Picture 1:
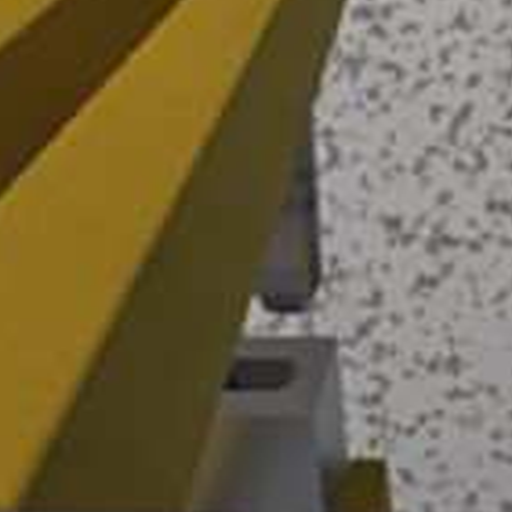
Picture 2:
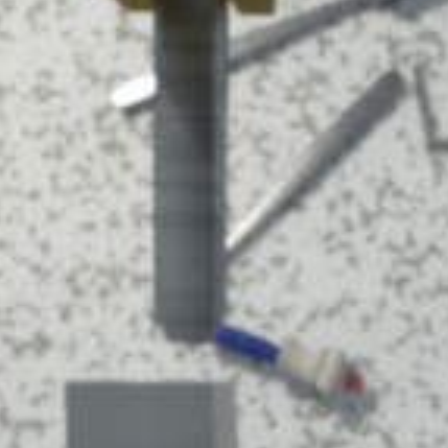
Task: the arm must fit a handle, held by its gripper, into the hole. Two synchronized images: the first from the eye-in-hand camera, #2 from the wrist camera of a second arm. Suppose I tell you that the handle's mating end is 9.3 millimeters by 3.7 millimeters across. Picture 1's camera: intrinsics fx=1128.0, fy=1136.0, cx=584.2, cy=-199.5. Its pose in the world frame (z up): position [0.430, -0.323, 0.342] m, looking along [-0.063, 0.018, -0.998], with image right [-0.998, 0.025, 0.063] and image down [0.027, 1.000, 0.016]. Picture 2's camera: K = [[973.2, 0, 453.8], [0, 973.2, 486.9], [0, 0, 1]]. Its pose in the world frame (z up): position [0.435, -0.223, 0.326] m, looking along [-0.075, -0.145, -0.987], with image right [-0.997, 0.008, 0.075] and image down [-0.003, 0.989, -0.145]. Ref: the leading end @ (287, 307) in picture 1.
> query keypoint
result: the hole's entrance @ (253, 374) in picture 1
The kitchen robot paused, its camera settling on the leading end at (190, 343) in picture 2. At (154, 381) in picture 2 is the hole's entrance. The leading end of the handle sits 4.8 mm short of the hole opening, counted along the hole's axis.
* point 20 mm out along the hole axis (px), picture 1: (237, 229)
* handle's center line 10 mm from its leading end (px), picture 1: (282, 235)
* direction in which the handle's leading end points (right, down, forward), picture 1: [-0.01, 0.97, 0.25]
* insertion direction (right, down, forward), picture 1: [0.01, 0.96, 0.28]
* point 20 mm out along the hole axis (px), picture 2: (150, 215)
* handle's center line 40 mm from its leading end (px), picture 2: (190, 20)
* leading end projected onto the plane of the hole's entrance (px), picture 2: (190, 380)
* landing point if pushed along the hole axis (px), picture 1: (290, 340)

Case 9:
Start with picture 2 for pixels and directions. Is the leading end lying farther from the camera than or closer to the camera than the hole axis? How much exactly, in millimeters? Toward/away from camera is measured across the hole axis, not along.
farther, 4.4 mm

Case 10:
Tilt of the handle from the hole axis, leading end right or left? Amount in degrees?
left, 1°

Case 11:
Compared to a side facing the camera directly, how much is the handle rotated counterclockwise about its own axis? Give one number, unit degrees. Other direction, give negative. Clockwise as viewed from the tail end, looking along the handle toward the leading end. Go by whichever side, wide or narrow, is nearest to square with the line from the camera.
-16

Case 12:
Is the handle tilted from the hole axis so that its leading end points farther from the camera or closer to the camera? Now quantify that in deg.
closer, 1°

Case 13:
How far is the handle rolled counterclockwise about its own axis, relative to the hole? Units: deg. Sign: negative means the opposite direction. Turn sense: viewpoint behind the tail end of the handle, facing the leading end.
0
